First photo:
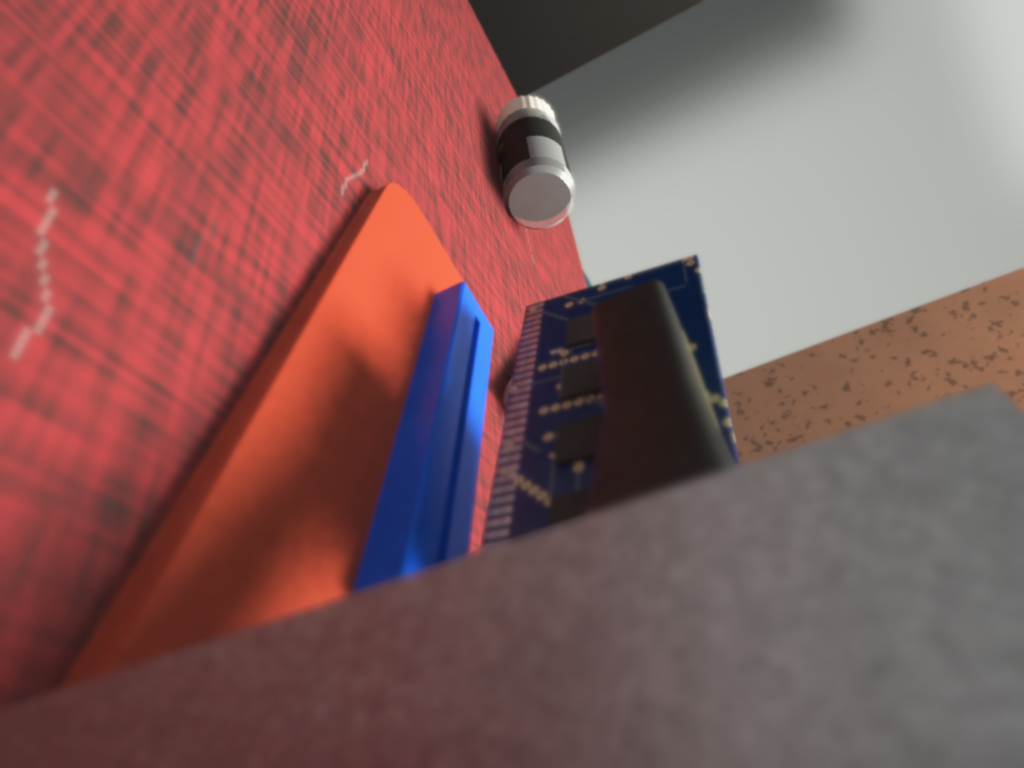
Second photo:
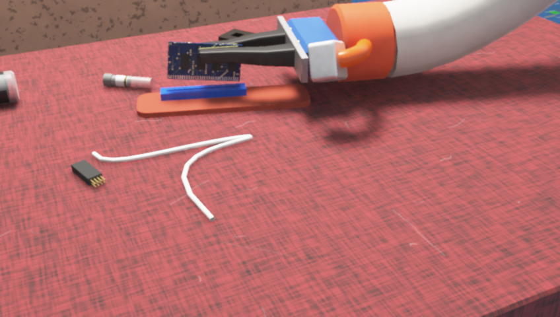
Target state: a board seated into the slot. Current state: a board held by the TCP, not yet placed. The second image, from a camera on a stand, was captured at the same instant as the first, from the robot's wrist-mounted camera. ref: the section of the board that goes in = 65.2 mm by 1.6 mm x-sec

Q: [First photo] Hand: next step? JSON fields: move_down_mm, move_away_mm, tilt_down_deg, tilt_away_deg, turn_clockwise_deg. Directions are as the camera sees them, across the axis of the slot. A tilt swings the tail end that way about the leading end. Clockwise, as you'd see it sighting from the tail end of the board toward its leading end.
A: {"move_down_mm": -3.0, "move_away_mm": -0.7, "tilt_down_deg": -7, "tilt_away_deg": 3, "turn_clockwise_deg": 2}
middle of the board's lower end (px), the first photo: (506, 418)
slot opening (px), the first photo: (463, 416)
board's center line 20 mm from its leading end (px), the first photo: (625, 389)
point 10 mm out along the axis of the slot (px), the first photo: (517, 394)
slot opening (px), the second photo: (203, 88)
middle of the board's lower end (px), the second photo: (203, 80)
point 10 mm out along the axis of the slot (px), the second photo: (202, 78)
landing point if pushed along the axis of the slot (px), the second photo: (204, 86)
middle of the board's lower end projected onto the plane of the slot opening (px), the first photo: (471, 432)
